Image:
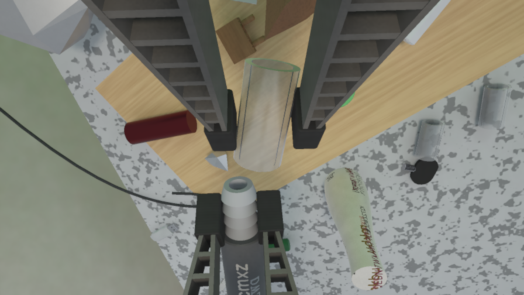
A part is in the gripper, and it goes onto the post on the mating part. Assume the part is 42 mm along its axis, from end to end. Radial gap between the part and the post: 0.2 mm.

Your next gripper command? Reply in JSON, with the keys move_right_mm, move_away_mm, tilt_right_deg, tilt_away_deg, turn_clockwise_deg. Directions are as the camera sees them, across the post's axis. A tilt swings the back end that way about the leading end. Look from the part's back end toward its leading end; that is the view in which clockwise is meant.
{"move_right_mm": -9.0, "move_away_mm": -8.7, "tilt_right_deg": -10, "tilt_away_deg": 0, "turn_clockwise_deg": 0}

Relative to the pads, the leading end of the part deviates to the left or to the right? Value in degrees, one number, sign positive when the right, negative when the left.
-10
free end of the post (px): (238, 184)
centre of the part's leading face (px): (257, 159)
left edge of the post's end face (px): (223, 185)
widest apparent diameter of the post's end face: 29 px
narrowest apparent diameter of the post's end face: 16 px
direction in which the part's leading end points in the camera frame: [-0.15, 0.87, 0.46]
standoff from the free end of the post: 7 mm
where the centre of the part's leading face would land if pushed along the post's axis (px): (257, 172)
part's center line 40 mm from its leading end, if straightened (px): (253, 68)
